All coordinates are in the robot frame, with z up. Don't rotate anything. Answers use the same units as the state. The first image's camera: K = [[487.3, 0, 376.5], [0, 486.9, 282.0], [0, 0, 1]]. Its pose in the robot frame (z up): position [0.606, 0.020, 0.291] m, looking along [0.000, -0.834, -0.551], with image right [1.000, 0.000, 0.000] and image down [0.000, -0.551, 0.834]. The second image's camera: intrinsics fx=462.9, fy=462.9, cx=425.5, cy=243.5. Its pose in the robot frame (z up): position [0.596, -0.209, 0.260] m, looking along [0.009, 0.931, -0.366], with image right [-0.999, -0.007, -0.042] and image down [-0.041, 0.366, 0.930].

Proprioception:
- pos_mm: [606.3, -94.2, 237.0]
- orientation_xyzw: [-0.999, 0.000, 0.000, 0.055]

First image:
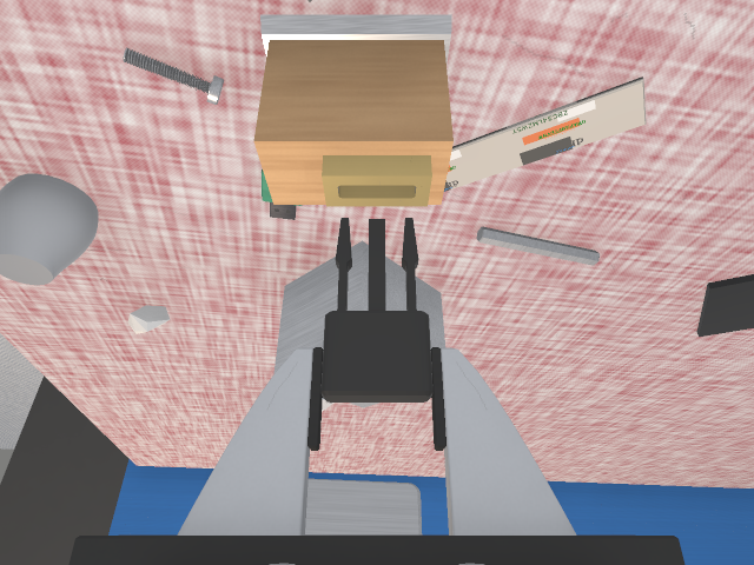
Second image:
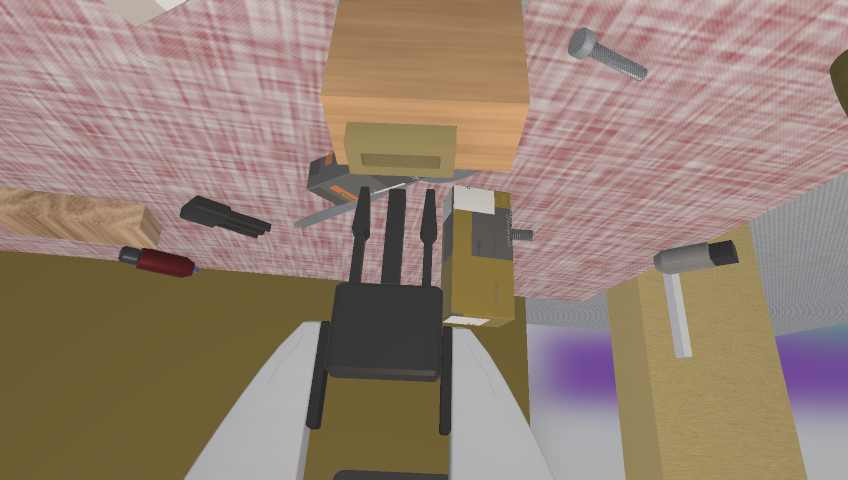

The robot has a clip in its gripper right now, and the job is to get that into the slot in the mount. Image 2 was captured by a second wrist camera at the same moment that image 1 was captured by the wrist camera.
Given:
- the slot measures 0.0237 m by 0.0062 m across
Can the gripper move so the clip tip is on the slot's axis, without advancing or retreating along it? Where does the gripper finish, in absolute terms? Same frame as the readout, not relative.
[606.3, -94.2, 237.0]
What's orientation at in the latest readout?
[-0.999, 0.000, 0.000, 0.055]
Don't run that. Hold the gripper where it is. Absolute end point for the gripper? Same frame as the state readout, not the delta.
[606.3, -94.2, 237.0]
